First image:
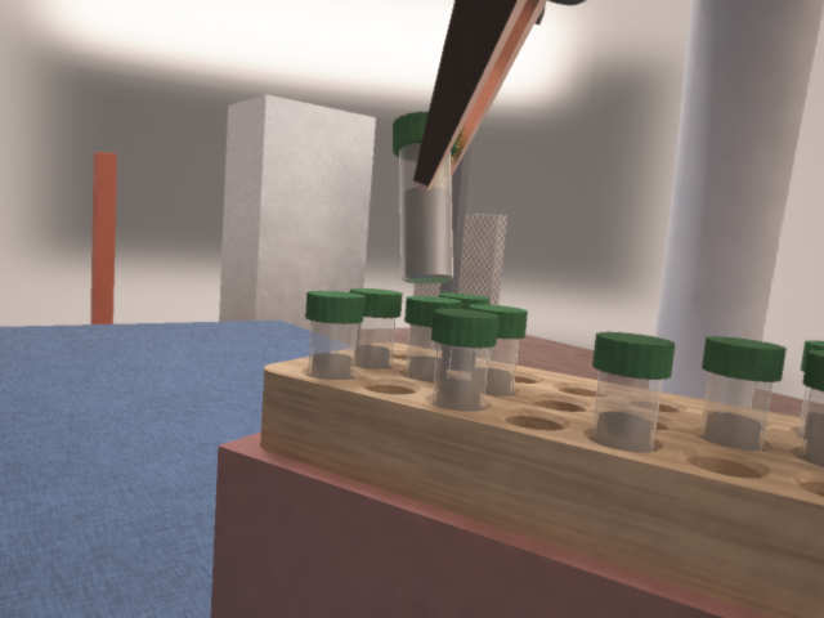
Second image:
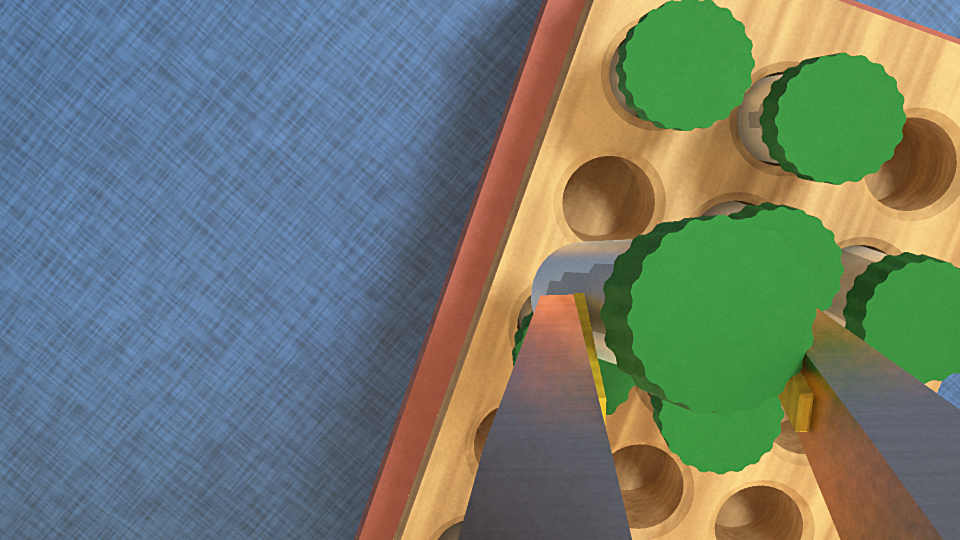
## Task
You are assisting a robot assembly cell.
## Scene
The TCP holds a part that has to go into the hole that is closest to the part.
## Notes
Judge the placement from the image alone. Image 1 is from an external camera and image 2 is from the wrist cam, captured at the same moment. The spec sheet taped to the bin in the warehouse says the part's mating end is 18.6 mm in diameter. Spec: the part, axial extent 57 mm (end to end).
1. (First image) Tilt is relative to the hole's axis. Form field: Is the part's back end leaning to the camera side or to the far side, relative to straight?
The back end leans 12° to the far side.

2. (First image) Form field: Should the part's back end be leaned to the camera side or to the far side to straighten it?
The back end should be leaned 12° to the camera side.

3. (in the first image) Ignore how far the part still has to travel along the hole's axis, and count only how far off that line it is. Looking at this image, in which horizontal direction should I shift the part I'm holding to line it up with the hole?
To the left.

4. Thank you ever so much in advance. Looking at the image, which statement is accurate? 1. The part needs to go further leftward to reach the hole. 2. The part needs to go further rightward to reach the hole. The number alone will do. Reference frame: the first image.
1

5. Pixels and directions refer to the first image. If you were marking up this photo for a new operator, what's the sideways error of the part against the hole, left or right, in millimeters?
Right, 10.3 mm

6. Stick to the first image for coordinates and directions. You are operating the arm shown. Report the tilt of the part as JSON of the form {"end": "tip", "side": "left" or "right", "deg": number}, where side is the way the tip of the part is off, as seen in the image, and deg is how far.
{"end": "tip", "side": "right", "deg": 6}

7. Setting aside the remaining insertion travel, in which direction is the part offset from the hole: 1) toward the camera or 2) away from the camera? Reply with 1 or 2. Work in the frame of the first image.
1
